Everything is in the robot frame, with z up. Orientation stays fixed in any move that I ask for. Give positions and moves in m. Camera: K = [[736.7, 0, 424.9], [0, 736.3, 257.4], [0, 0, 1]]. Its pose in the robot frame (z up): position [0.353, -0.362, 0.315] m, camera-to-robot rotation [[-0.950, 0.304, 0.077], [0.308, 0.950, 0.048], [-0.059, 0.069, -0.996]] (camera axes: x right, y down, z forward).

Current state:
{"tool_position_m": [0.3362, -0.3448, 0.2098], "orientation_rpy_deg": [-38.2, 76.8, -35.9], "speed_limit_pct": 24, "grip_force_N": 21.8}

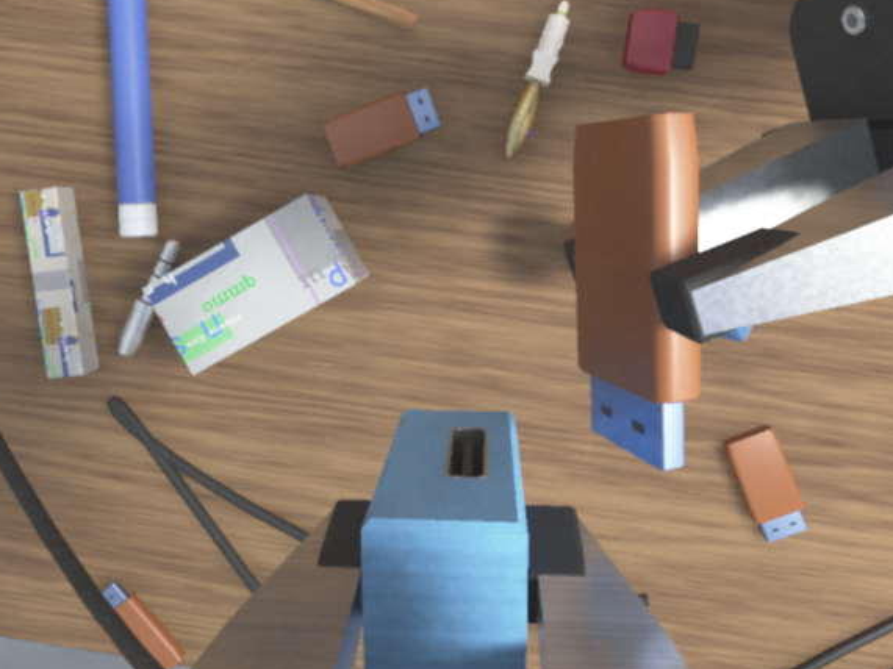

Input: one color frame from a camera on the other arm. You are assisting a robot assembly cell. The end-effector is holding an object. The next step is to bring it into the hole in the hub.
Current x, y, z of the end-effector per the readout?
[0.3362, -0.3448, 0.2098]
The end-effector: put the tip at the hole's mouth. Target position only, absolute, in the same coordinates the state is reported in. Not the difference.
[0.3597, -0.3514, 0.2099]
